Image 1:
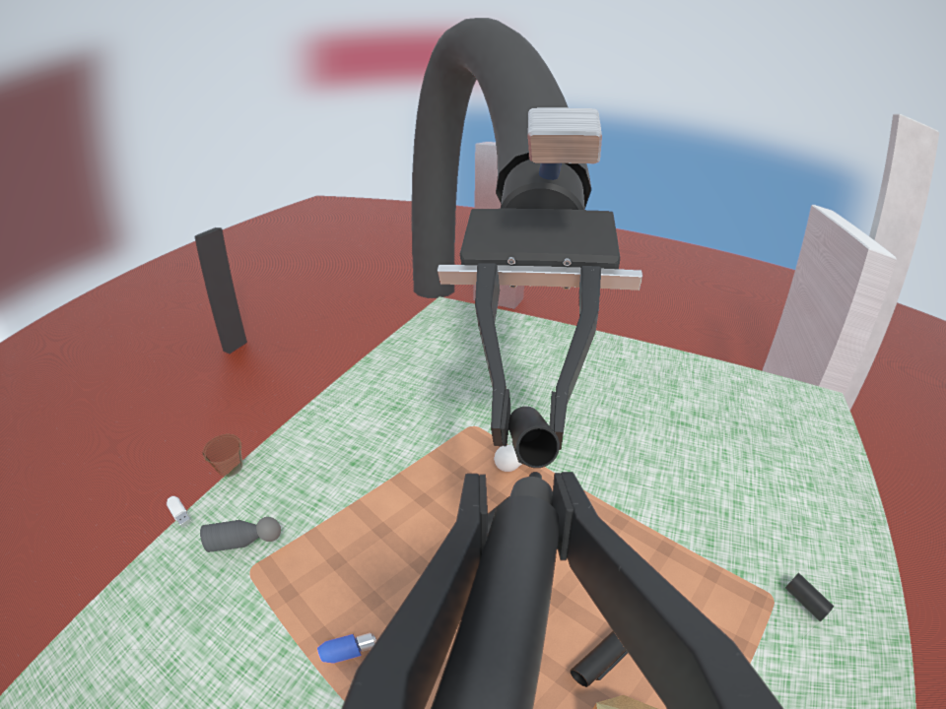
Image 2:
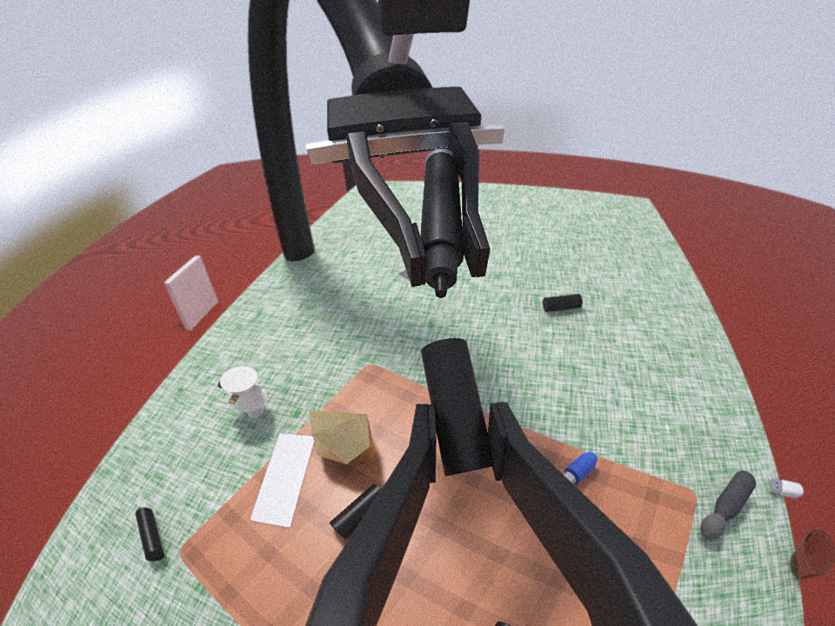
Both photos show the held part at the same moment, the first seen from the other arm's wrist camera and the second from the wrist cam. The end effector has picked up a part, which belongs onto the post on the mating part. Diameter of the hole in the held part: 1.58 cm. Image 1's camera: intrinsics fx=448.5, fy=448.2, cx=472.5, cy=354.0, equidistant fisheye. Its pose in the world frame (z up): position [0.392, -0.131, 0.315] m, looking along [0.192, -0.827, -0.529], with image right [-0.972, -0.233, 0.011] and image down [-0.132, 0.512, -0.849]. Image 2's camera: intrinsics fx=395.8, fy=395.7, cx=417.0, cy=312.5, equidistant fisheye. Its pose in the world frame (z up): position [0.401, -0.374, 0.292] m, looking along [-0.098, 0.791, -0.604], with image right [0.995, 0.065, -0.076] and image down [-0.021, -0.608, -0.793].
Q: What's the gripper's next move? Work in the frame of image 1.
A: Swing the part's rear end 11° right and 19° to the near side, pivoting on its leading end. Shift the part 1.1 mm right and 3.2 mm to the near side. Then slide it straight on.

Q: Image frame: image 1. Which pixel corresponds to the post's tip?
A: x=535, y=476

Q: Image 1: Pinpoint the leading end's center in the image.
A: x=538, y=447

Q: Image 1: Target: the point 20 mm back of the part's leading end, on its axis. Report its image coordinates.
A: x=532, y=435

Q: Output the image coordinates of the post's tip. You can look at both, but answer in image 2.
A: x=440, y=294

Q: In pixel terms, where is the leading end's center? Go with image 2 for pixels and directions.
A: x=443, y=346

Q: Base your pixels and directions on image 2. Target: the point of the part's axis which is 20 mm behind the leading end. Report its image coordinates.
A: x=454, y=397

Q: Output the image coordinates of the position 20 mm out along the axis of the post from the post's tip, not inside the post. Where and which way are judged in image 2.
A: x=440, y=332

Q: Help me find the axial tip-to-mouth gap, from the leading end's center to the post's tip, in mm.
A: 24.6

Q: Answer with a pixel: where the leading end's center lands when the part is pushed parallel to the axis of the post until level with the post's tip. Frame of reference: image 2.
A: x=444, y=299

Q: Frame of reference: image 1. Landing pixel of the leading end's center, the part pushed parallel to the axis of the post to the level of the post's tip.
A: x=531, y=483

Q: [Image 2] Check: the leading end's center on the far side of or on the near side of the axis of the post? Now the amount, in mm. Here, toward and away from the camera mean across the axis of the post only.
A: 3.1 mm to the far side

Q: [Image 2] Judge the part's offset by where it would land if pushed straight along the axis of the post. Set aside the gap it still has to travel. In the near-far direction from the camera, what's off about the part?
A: It's too far from the camera.

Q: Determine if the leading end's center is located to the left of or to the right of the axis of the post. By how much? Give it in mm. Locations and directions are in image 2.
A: 1.3 mm right

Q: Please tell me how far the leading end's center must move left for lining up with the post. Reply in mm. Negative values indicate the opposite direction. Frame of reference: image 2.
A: 1.3
